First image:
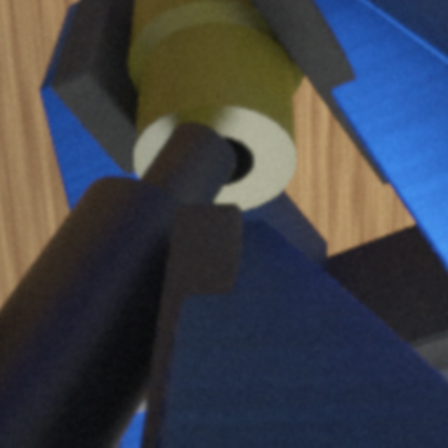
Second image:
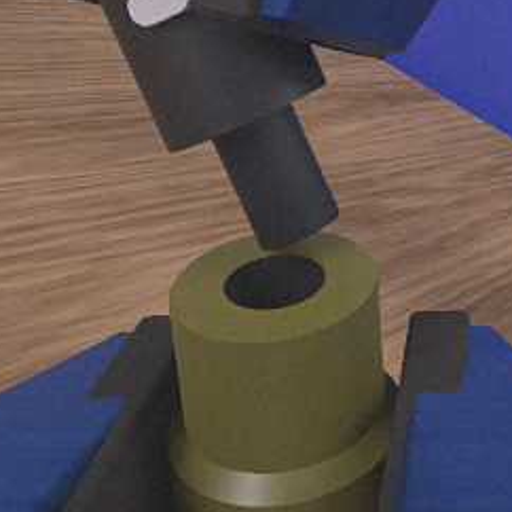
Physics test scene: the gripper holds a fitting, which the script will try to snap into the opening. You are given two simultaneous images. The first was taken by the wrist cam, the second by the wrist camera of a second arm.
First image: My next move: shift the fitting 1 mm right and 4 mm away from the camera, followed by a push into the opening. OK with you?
No. Swing the fitting's rear end 26 degrees right, pivoting on its tip. Then make that move, and guide it straight in.
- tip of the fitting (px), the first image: [204, 147]
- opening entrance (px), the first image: [215, 161]
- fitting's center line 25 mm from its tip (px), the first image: [54, 380]
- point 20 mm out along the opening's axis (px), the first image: [210, 353]
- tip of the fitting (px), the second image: [301, 231]
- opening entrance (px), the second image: [275, 280]
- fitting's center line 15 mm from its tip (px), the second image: [224, 60]
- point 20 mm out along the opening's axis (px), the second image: [252, 34]
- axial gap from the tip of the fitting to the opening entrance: 2 mm
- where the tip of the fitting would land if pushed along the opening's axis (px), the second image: [303, 252]
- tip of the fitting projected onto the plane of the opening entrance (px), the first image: [205, 131]

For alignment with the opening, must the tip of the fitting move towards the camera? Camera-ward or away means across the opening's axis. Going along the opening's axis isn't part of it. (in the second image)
yes

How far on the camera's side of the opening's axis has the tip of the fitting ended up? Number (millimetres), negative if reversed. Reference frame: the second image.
-4
